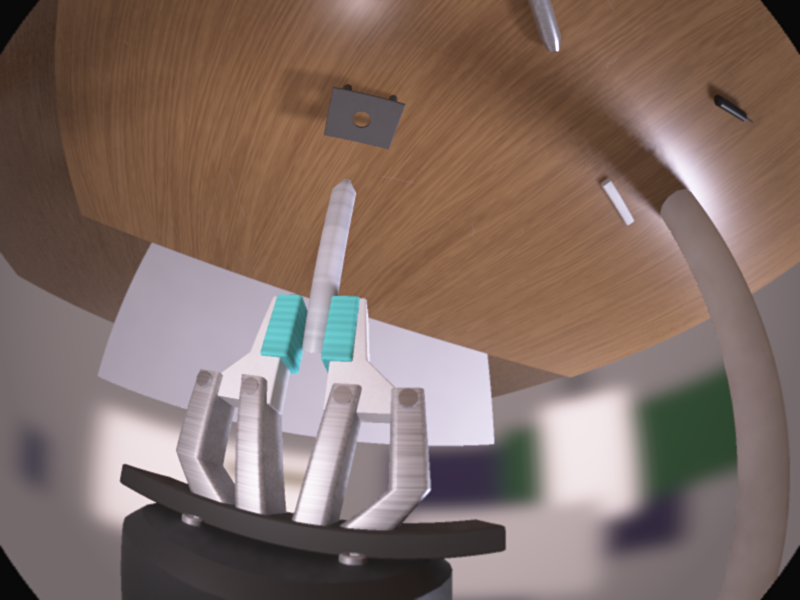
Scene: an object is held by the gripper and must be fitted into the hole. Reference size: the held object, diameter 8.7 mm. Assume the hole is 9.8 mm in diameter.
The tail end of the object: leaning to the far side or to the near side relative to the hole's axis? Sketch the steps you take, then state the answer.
If it were straight, the object would be seen about 37° from end-on
It's seen about 55° from end-on
Its tail end leans 55 - 37 = 18° to the far side, so its tip points to the near side
Final answer: far side
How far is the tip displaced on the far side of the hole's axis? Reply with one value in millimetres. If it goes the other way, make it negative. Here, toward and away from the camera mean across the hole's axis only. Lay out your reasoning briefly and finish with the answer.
Tip at [346, 180], hole at [361, 119]
Gap along the axis ≈ 59.4 mm
Pushed straight in, it lands at [364, 117]
Its miss has a component of 3.3 px to the near side
Scale that way ≈ 1.66 px/mm
Offset = 3.3 / 1.66 = 2.0 mm
Final answer: -2.0
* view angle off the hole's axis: 25 degrees
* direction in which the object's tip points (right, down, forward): [0.10, -0.97, 0.23]
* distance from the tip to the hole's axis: 2.2 mm
